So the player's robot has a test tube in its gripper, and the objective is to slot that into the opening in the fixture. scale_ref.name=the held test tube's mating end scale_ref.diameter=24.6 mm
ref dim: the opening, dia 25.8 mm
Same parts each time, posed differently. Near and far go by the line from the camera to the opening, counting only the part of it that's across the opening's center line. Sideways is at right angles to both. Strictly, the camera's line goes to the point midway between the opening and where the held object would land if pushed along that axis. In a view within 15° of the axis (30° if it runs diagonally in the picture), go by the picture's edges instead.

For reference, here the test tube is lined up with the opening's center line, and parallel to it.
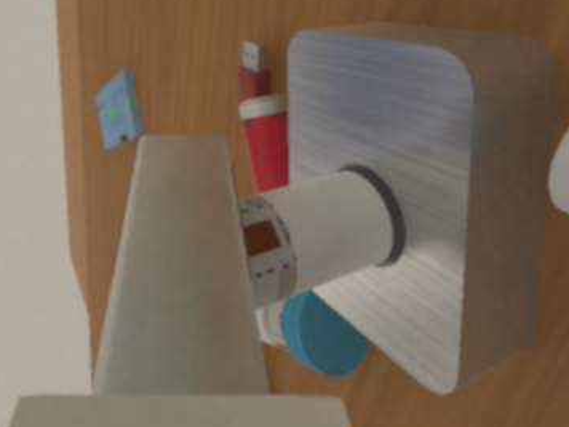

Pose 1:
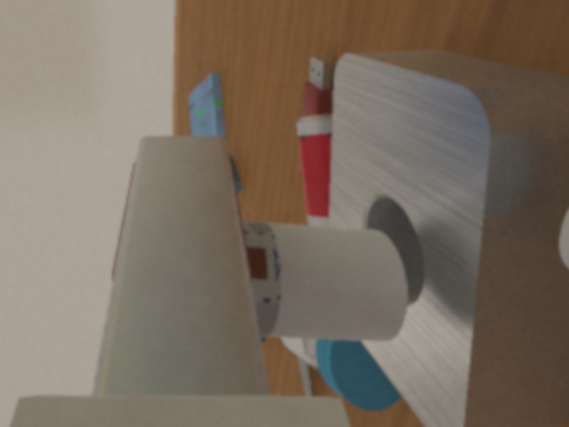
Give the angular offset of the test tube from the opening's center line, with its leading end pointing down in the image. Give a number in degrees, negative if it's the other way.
+9.3

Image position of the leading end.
(380, 283)

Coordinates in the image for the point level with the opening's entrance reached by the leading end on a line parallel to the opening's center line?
(412, 279)

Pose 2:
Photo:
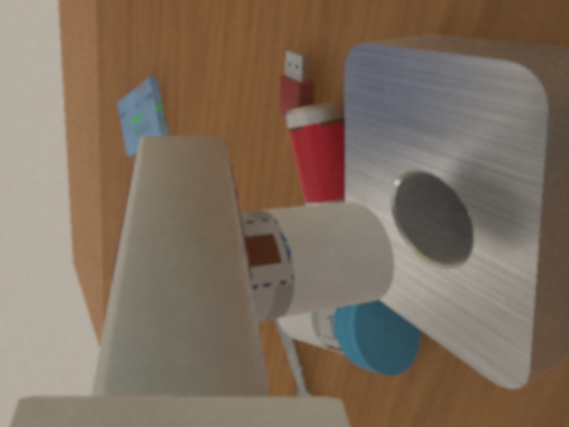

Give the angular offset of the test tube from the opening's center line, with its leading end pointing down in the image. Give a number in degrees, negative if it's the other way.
+8.8

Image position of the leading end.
(362, 249)

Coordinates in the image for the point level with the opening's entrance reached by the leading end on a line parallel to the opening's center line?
(427, 226)

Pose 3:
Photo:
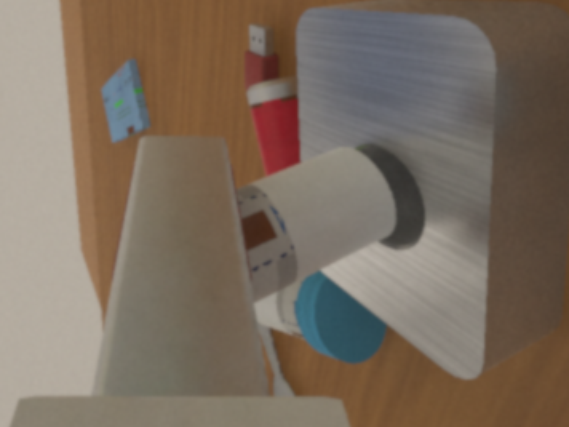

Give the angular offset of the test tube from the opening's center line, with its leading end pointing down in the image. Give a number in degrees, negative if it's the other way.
-4.9

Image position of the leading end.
(362, 190)

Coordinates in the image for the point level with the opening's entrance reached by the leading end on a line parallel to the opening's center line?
(372, 187)

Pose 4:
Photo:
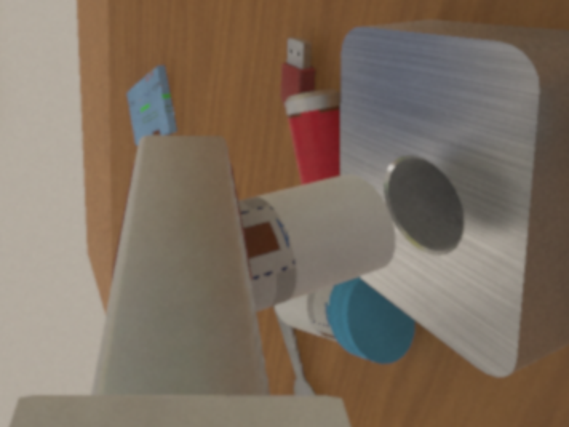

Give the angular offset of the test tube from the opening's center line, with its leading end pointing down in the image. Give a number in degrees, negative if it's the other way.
0.0

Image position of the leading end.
(363, 220)

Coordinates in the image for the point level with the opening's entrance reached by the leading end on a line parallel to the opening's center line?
(420, 203)

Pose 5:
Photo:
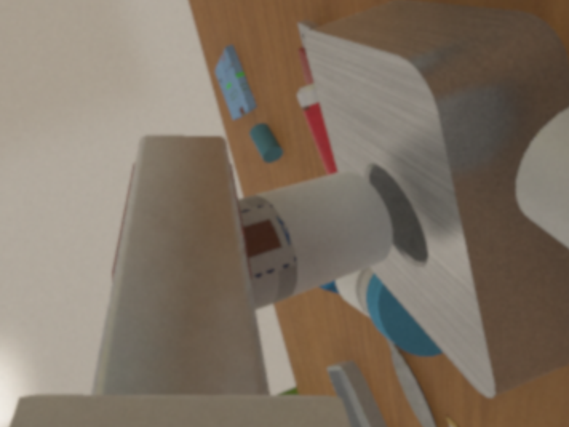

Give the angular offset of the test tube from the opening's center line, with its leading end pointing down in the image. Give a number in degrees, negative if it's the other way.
+2.4

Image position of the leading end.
(359, 216)

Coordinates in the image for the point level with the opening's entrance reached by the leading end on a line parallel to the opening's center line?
(385, 206)

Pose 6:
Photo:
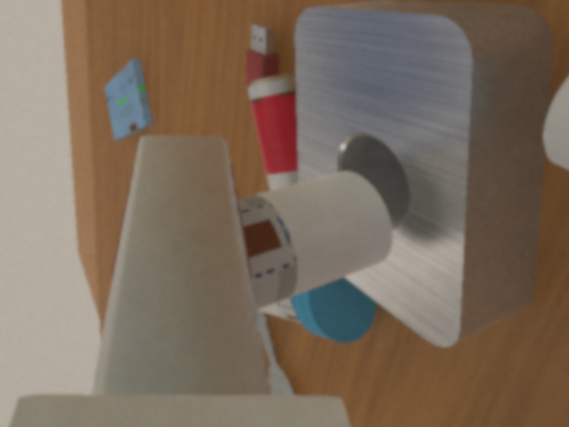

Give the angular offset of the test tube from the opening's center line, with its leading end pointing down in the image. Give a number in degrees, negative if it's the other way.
+0.3

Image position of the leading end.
(359, 216)

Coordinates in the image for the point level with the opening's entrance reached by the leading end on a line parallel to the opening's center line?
(383, 207)
